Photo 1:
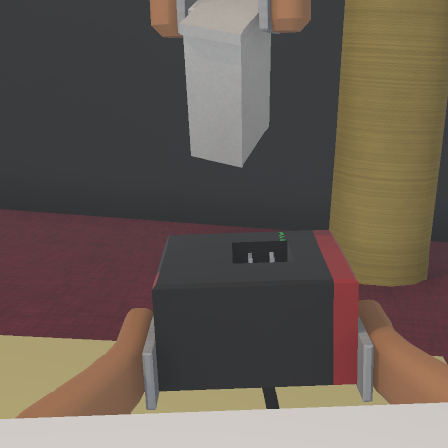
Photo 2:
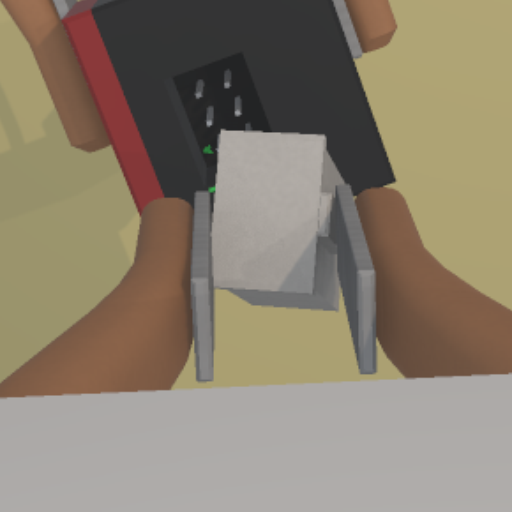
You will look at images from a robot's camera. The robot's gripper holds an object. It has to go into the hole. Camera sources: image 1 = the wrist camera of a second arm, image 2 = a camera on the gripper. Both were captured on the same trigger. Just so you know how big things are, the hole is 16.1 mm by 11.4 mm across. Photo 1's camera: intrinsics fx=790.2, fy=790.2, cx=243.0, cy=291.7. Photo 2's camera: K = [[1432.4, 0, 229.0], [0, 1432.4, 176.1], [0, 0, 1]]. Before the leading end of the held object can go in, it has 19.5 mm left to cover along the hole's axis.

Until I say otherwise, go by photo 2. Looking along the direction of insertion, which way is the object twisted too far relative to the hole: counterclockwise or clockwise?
clockwise
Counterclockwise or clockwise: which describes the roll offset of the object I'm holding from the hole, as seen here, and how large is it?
Clockwise, 23°.
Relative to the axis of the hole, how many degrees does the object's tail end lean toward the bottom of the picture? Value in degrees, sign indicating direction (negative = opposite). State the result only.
-25
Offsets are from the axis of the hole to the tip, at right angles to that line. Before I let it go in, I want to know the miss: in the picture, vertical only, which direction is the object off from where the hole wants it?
Down
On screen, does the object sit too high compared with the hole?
No
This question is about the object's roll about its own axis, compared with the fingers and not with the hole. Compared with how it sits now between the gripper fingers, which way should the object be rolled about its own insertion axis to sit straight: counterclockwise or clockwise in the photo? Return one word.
counterclockwise
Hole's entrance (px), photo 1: (261, 251)
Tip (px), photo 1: (230, 141)
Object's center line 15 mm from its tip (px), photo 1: (229, 75)
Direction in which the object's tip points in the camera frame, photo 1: [0.01, 0.71, 0.70]
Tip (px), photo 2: (300, 246)
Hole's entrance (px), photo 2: (223, 120)
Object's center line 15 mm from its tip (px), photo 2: (283, 229)
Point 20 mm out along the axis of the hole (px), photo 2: (220, 154)
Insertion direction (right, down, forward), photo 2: [0.01, -0.25, 0.97]
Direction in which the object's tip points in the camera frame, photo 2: [0.18, 0.18, 0.97]
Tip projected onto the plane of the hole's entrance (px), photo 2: (295, 205)
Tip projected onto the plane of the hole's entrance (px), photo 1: (234, 234)
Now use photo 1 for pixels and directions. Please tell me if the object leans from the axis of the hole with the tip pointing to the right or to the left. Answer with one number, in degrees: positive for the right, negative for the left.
-1
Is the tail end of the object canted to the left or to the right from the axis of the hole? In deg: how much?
1 degree right
